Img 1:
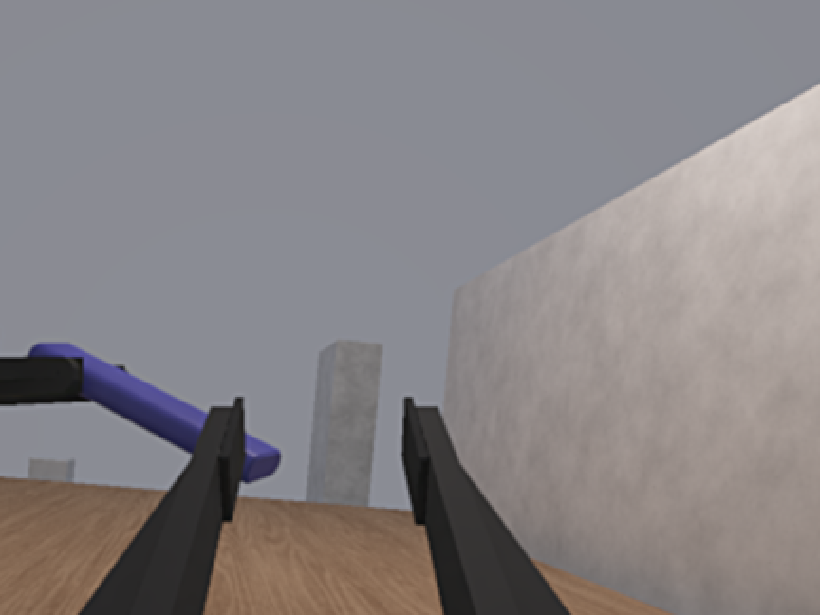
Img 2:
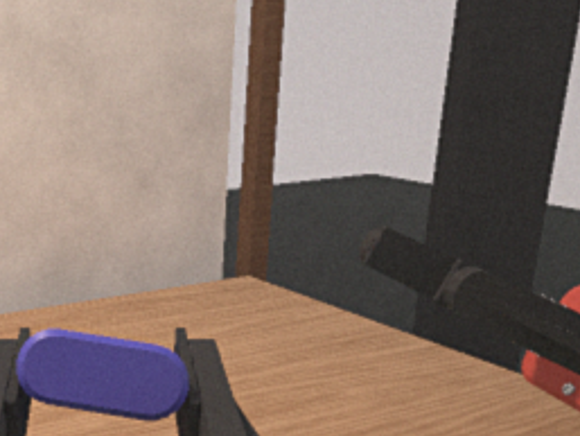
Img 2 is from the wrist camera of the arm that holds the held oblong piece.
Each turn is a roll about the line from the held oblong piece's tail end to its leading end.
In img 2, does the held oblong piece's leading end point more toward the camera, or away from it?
away

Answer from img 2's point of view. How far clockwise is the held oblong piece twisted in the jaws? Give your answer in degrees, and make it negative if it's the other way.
+9
